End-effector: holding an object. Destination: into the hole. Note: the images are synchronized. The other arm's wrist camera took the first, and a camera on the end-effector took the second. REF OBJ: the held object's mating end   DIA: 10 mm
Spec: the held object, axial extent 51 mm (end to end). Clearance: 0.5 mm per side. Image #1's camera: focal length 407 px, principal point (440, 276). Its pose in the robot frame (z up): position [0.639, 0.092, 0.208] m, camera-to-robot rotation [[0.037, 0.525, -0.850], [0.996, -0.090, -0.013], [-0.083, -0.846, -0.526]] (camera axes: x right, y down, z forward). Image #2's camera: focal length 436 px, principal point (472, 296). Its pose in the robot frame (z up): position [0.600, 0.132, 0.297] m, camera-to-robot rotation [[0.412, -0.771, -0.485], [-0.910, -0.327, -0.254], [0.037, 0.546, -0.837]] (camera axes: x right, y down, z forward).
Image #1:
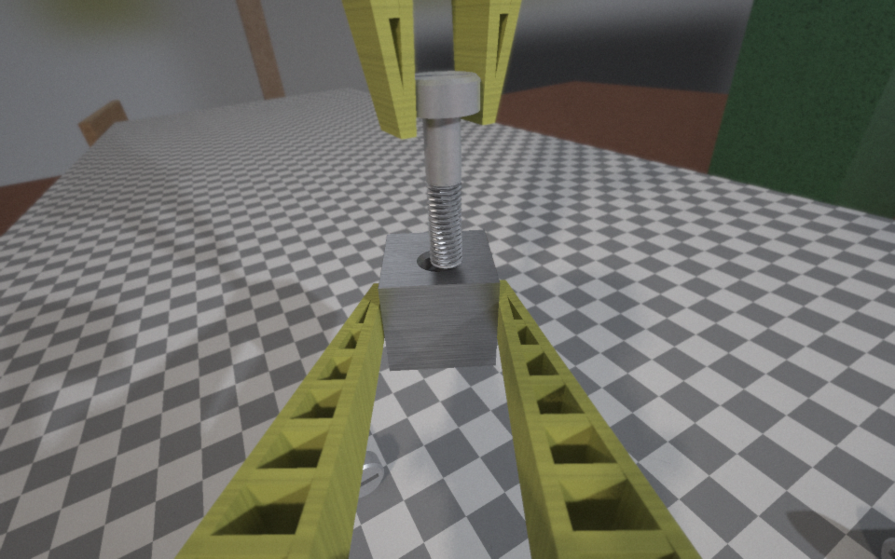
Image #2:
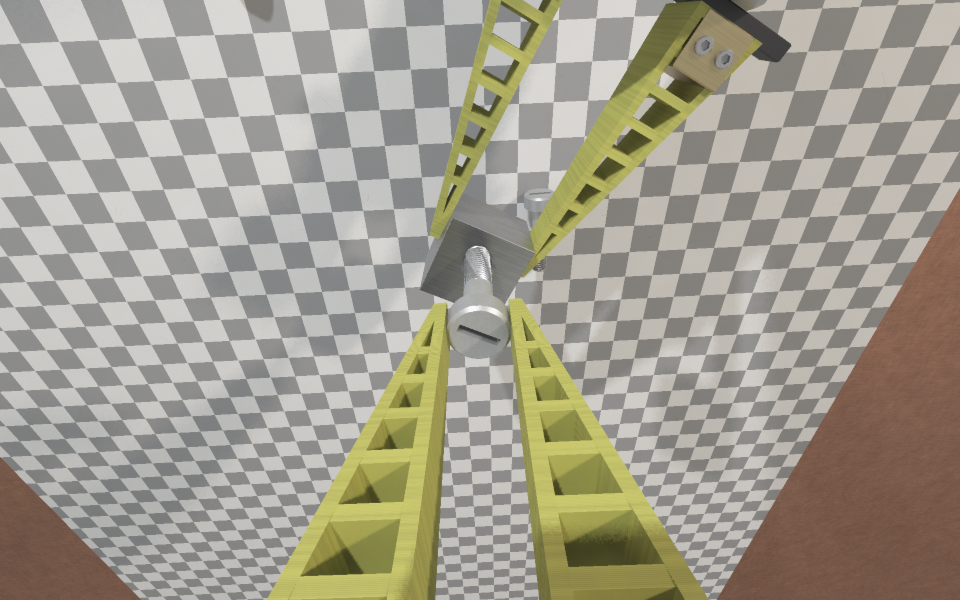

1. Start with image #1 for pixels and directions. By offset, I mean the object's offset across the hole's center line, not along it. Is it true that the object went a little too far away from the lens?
No
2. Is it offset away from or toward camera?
Toward
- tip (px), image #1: (446, 260)
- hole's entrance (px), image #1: (438, 260)
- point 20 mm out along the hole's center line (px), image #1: (436, 200)
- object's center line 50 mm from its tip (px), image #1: (440, 80)
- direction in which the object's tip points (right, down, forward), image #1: [0.03, 0.84, 0.54]
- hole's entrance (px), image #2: (478, 265)
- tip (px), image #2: (477, 256)
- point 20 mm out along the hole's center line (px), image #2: (478, 290)
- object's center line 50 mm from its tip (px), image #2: (478, 333)
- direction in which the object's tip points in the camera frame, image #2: [0.00, -0.52, 0.85]
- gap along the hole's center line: 2.0 mm
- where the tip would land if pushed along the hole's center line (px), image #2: (477, 254)
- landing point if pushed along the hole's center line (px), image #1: (446, 266)
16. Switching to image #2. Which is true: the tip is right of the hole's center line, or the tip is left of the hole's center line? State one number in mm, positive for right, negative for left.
-0.2
